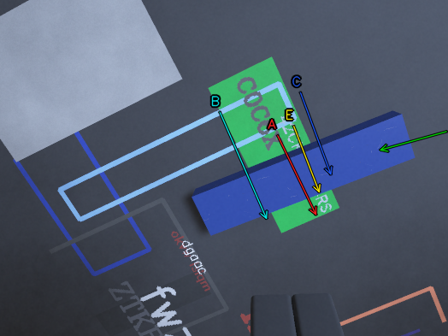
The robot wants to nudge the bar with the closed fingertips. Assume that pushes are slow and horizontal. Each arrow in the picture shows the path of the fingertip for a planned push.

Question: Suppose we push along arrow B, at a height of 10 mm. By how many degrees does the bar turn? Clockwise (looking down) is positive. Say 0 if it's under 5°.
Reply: -32

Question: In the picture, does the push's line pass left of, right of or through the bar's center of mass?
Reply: Left of it

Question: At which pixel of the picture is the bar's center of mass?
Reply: [300, 173]

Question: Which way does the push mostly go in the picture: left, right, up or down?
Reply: down

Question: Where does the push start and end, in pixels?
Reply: From [219, 111] to [266, 218]
